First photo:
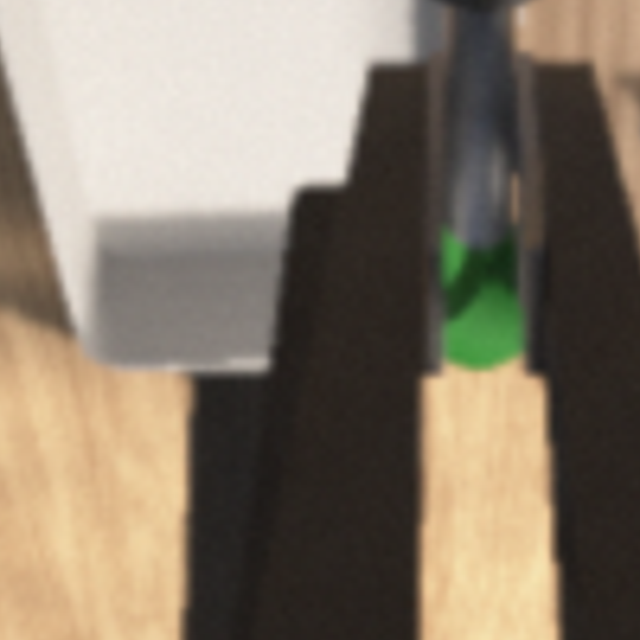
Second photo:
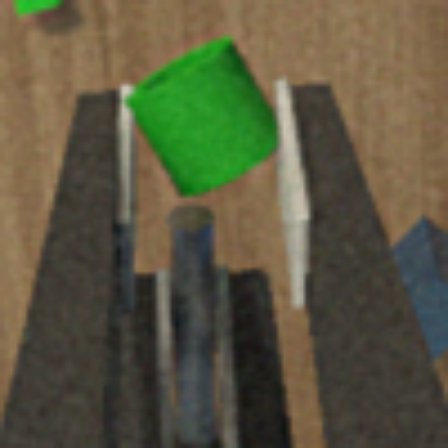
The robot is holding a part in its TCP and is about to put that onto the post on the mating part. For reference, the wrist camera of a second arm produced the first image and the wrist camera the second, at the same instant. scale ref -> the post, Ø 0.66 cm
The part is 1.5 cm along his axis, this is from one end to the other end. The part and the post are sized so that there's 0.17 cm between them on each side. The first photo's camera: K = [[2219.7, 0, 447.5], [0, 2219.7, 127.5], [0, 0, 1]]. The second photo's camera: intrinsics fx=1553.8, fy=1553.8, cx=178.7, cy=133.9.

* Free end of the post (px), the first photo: (478, 221)
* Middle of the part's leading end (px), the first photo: (420, 255)
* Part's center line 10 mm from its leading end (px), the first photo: (466, 283)
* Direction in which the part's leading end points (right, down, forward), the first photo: [-0.47, -0.34, -0.81]
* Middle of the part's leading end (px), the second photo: (233, 164)
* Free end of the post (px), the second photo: (190, 216)
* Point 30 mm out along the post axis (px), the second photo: (184, 15)
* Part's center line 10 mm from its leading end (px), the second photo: (195, 101)
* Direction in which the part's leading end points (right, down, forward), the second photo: [0.50, 0.84, 0.19]
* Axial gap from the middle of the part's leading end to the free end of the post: 7.3 mm
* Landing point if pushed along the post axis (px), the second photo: (233, 210)
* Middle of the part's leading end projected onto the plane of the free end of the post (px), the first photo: (420, 212)

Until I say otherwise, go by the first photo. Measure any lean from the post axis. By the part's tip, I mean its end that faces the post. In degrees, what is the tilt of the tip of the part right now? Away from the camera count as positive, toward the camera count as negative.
-17°

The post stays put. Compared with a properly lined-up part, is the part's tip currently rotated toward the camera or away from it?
The tip is rotated 17° toward the camera.

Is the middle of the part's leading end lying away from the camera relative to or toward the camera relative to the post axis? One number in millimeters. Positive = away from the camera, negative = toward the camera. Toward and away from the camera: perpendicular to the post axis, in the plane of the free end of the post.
1.1

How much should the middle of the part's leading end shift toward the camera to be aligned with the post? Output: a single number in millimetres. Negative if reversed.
1.1

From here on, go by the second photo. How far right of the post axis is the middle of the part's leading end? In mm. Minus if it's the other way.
5.8

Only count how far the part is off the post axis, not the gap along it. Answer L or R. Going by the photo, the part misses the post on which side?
R
